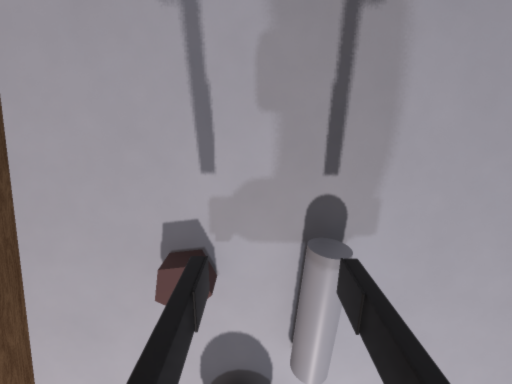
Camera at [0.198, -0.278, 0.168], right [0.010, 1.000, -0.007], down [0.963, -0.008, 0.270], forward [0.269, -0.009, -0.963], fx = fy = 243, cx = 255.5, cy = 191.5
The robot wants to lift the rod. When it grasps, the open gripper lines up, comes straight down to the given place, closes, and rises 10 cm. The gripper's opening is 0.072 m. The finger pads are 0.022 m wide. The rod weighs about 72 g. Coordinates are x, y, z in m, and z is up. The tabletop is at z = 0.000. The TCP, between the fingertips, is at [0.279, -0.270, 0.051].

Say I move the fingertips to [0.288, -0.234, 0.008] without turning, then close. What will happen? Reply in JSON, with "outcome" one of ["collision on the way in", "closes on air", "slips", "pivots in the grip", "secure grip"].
{"outcome": "secure grip"}

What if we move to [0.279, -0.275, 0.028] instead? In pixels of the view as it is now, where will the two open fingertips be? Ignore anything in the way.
[207, 253] and [319, 254]

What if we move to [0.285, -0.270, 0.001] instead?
[221, 241] and [316, 243]

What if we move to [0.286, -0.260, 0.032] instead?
[231, 265] and [344, 267]

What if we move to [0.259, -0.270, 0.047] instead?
[208, 238] and [339, 239]

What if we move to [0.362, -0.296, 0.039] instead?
[182, 368] and [285, 369]

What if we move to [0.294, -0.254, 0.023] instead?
[242, 268] and [348, 270]
